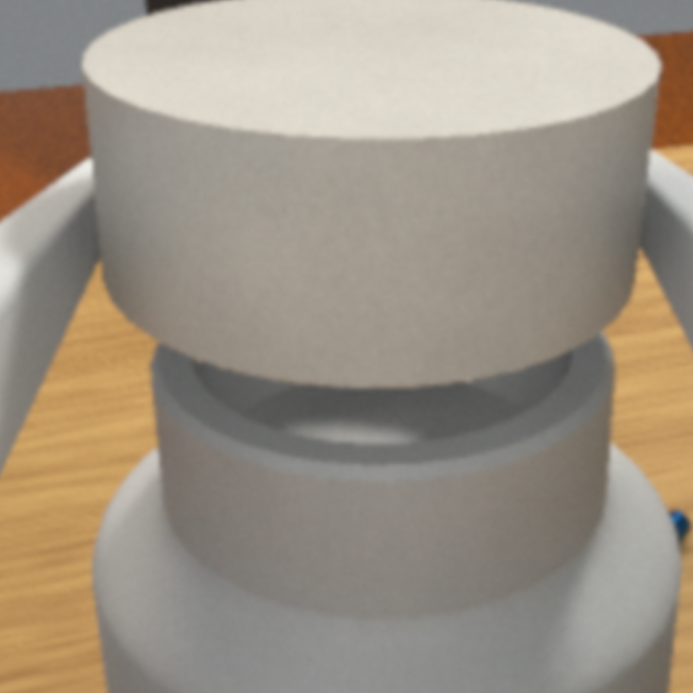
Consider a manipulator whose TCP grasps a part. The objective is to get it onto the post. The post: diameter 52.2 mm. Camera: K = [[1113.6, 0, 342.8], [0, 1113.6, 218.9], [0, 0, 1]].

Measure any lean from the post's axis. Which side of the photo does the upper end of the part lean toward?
The right.

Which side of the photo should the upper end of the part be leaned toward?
The left.

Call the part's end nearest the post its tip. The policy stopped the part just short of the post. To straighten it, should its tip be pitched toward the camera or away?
Its tip should be pitched toward the camera.

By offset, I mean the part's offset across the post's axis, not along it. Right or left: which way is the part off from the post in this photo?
It's off to the left.

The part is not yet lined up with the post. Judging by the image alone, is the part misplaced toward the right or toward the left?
Toward the left
